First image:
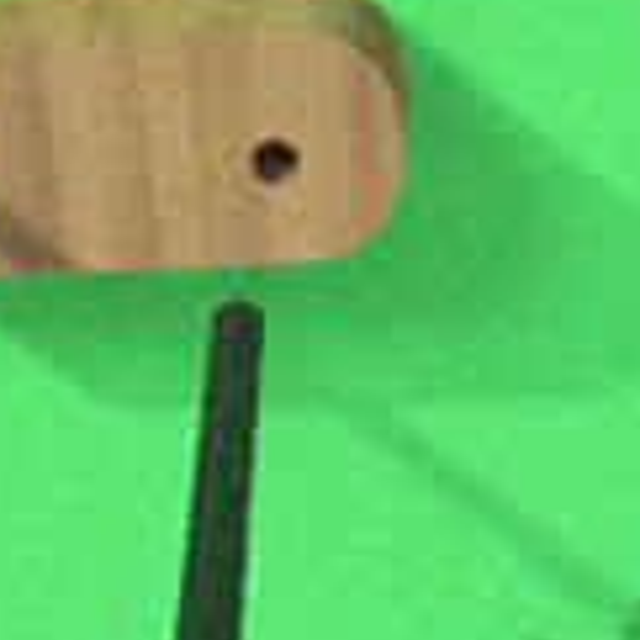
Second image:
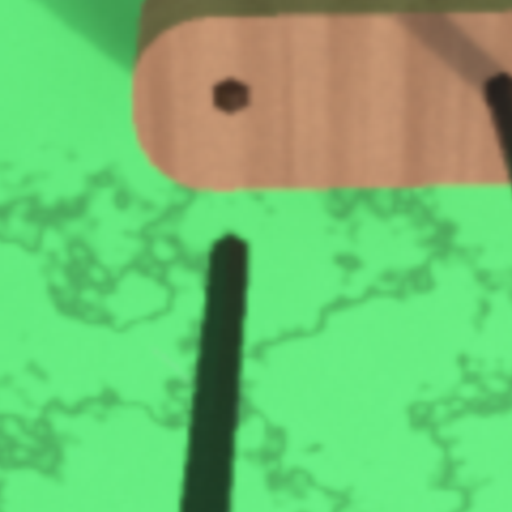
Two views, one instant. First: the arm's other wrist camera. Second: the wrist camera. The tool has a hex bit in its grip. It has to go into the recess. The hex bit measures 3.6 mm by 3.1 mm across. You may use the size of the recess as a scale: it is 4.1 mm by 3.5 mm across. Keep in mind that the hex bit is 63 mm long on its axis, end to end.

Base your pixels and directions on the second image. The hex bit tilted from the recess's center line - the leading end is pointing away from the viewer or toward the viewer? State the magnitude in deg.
away, 3.3°
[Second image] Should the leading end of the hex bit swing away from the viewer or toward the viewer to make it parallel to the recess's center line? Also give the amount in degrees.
toward, 3.3°
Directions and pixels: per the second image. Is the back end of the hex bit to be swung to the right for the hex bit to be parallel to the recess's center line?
yes
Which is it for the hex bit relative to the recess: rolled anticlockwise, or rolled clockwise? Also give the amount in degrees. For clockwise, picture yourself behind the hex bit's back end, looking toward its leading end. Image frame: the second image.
clockwise, 0.1°
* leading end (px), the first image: [238, 321]
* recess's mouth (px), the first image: [275, 162]
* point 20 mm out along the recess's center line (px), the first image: [251, 266]
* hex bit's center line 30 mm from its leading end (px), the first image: [212, 595]
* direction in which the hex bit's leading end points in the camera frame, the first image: [0.00, -0.47, 0.88]
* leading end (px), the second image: [230, 251]
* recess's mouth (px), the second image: [230, 96]
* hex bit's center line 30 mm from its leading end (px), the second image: [210, 463]
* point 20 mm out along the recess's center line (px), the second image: [230, 198]
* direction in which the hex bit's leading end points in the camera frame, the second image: [0.00, -0.47, 0.88]
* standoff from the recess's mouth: 28.8 mm
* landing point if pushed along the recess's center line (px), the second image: [230, 96]
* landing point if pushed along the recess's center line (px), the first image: [275, 162]
